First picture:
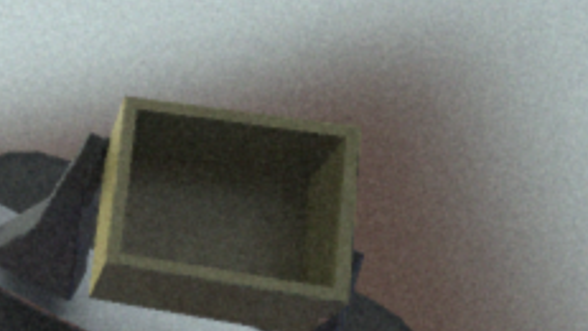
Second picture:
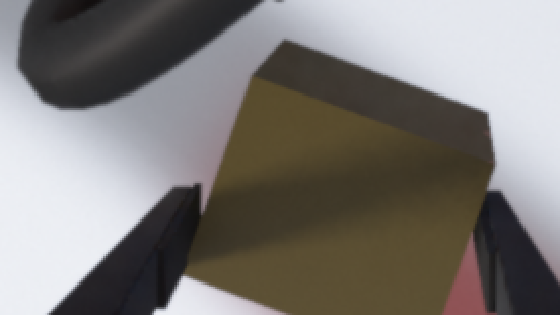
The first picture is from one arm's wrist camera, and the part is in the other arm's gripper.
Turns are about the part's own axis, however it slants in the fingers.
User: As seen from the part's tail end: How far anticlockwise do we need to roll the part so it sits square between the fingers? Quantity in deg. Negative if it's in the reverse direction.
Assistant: 19

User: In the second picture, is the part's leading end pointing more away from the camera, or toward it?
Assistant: away

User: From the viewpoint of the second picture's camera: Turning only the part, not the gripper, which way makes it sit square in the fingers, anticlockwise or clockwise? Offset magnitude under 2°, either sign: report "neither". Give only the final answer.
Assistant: anticlockwise
